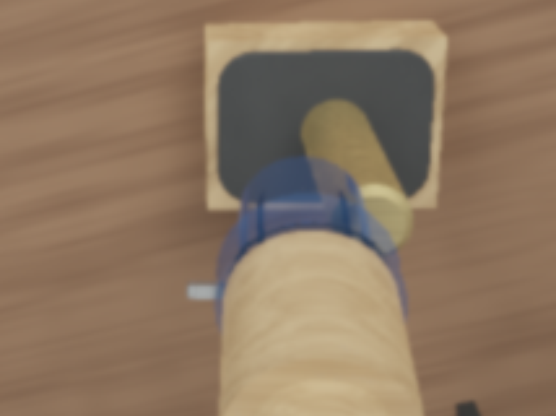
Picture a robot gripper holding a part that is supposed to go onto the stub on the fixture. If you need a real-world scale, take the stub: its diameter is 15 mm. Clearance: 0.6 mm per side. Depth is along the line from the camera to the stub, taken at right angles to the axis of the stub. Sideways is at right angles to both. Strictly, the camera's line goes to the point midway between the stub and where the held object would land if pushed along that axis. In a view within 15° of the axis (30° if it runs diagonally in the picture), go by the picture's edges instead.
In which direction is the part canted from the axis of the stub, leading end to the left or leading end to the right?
Right
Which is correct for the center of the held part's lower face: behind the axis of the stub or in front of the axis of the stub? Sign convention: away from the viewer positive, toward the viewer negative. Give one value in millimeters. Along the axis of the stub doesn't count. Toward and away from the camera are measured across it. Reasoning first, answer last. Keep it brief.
Leading end at (301, 211), stub at (373, 226)
Gap along the axis ≈ 1.4 mm
Pushed straight on, it lands at (301, 208)
Its miss has a component of 38.5 px toward the viewer
Scale that way ≈ 5.08 px/mm
Offset = 38.5 / 5.08 = 7.6 mm
Answer: -7.6
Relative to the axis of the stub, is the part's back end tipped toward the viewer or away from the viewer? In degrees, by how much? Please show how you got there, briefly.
Leading end at (301, 211)
50 mm back along its center line: (315, 370)
If it were straight, that would be at (336, 339)
The difference has a component of 25.6 px away from the viewer
At about 6.24 px/mm, that's 25.6 / 6.24 = 4.1 mm
Its back end leans asin(4.1 / 50) = 5° that way, so its leading end points toward the viewer
Answer: 5 degrees away
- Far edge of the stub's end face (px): (382, 254)
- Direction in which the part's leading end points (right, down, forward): [0.12, -0.42, 0.90]
